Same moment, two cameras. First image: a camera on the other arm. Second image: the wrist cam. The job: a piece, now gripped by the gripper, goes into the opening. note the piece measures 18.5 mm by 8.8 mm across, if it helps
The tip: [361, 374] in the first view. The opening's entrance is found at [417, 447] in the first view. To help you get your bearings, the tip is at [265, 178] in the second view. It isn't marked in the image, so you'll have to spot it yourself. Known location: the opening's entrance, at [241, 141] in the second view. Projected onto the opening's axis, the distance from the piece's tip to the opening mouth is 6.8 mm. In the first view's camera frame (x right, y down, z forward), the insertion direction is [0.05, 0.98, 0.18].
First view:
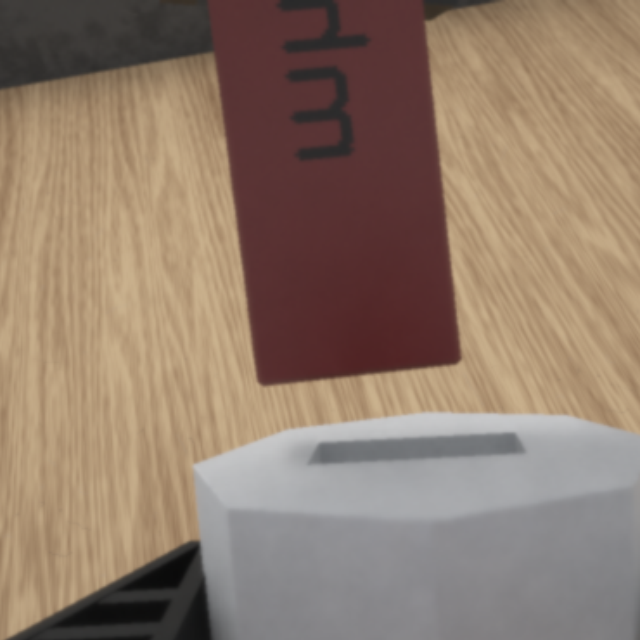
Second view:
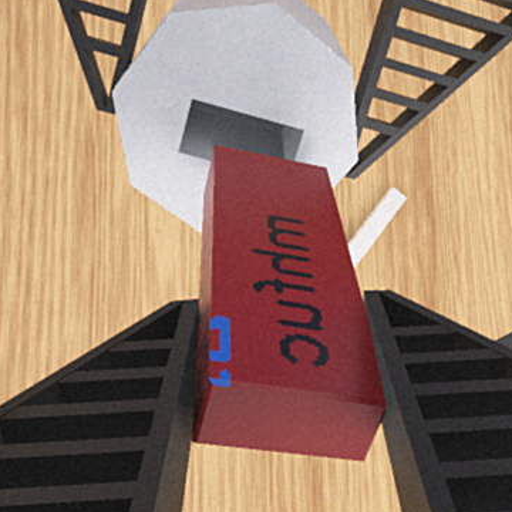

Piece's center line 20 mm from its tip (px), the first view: [336, 160]
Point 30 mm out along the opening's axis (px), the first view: [399, 111]
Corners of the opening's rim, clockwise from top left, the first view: [319, 442], [515, 432], [527, 453], [306, 465]
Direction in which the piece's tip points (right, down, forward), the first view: [0.11, 0.99, 0.08]
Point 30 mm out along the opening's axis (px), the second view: [238, 214]
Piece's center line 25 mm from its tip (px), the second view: [274, 266]
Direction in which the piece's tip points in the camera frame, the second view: [-0.10, -0.49, 0.86]
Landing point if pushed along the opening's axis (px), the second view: [264, 164]
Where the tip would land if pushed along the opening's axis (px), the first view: [366, 444]
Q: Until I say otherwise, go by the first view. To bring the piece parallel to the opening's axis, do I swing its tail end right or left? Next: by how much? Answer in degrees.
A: 3 degrees right
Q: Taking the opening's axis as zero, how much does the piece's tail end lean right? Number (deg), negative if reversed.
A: -3
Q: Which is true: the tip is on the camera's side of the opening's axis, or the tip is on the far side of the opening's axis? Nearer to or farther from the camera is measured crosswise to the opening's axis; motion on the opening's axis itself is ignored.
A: Far side
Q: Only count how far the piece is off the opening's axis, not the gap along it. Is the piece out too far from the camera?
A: Yes
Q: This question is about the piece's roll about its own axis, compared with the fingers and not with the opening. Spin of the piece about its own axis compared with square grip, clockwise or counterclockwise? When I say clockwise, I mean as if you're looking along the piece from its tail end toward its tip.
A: Clockwise
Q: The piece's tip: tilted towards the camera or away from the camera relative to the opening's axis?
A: Towards
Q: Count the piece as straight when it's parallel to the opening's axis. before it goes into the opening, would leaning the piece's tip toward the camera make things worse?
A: yes
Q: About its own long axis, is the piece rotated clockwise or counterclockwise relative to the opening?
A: Counterclockwise
